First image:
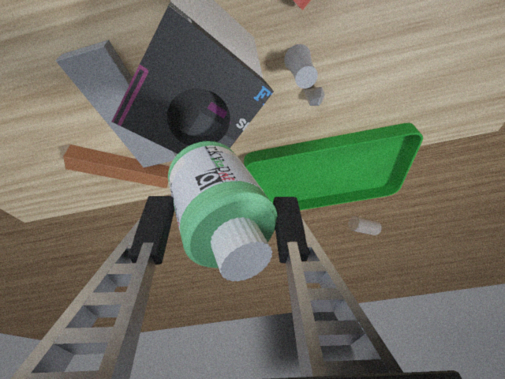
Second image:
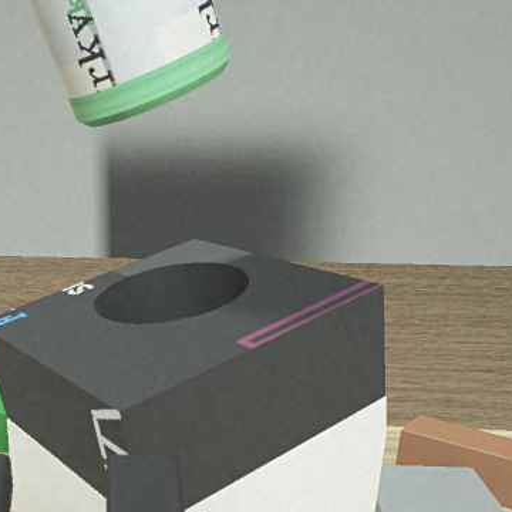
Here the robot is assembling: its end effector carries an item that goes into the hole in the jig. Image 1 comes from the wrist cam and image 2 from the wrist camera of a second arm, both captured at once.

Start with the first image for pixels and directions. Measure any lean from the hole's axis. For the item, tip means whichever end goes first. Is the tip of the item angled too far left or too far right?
Too far left
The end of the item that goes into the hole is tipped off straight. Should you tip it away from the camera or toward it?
toward
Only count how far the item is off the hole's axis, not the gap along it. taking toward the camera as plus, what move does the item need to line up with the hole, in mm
+9.6 mm
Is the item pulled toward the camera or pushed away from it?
pushed
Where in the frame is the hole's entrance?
[199, 120]
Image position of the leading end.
[205, 173]
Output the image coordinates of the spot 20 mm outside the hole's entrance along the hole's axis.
[201, 135]
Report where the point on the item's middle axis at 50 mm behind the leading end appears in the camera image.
[238, 243]
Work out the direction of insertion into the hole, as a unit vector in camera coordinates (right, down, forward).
[-0.21, -0.63, 0.75]
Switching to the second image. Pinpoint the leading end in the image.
[155, 96]
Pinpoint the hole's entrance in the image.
[170, 290]
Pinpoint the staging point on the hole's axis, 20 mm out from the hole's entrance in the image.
[156, 208]
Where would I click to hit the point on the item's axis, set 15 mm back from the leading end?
[130, 24]
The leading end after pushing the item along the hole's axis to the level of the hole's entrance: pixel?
[183, 275]
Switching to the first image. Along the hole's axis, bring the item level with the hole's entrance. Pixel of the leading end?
[200, 134]
